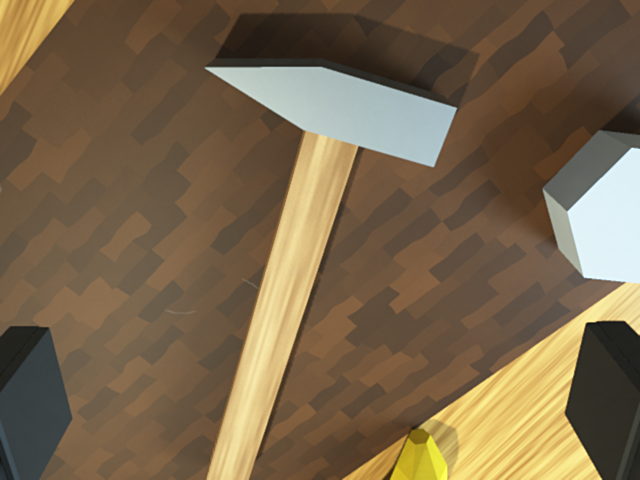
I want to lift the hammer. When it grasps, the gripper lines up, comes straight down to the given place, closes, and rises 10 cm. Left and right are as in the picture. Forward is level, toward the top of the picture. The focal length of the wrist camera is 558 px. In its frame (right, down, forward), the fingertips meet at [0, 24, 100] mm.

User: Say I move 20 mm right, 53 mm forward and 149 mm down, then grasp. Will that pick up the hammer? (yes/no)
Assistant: no

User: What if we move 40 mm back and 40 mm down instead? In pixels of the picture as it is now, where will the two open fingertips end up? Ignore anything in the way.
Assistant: [150, 395] and [485, 392]

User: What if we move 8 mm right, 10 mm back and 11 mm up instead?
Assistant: [93, 465] and [634, 460]
